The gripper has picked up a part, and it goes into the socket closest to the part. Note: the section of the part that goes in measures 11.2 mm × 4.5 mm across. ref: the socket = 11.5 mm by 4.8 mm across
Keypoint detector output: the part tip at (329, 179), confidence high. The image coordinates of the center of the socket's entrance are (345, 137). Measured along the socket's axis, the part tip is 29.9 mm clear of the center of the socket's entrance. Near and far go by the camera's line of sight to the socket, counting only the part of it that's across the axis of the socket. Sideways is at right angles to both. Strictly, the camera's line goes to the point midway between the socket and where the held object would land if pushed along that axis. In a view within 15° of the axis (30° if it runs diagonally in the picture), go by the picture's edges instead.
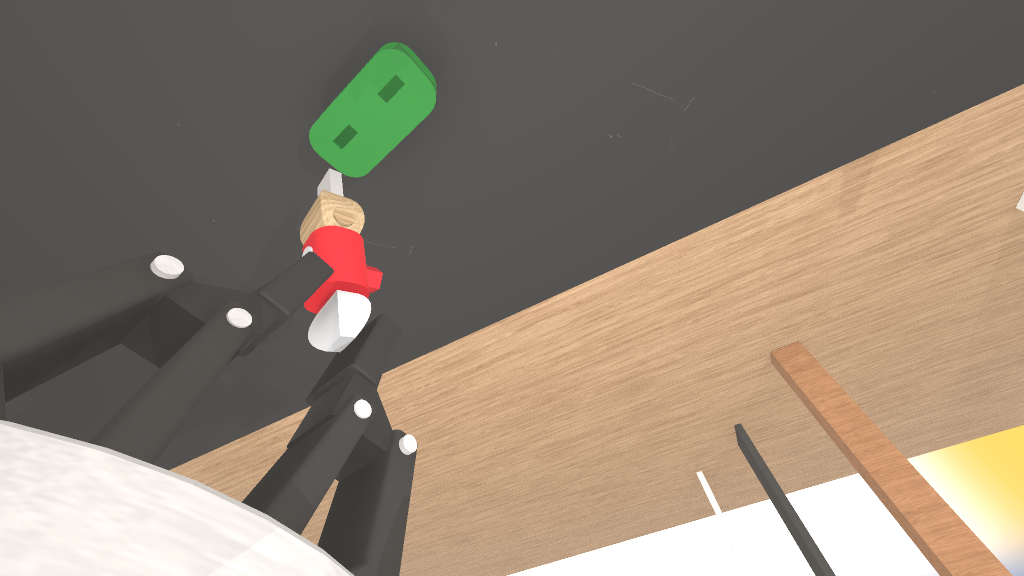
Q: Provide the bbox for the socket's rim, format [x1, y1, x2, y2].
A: [332, 124, 358, 149]
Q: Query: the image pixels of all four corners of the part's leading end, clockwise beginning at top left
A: (329, 168), (340, 172), (329, 190), (317, 186)
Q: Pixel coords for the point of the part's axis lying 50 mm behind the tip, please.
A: (336, 283)
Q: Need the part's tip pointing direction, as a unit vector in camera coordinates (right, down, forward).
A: [-0.28, -0.83, 0.49]
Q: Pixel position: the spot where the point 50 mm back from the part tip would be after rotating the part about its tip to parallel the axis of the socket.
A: (290, 254)
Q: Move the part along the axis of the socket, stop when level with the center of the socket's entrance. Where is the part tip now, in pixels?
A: (344, 150)
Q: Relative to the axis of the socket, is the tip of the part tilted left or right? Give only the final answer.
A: Left
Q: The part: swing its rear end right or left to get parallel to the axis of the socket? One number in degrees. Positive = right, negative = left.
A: -18
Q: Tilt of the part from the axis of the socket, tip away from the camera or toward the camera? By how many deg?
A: Toward, 8 degrees
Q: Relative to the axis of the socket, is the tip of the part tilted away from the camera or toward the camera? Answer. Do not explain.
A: Toward
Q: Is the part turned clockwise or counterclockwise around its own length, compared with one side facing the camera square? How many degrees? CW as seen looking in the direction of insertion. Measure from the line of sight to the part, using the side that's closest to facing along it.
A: Clockwise, 25 degrees
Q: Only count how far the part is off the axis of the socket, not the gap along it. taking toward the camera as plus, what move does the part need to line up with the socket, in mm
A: +5.8 mm
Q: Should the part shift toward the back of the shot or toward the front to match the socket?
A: Toward the front
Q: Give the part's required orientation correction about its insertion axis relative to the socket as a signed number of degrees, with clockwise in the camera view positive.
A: 11°
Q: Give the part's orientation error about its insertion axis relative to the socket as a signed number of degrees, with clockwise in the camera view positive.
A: -11°
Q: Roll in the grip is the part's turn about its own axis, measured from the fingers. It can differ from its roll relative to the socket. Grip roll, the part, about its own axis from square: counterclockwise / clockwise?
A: Counterclockwise
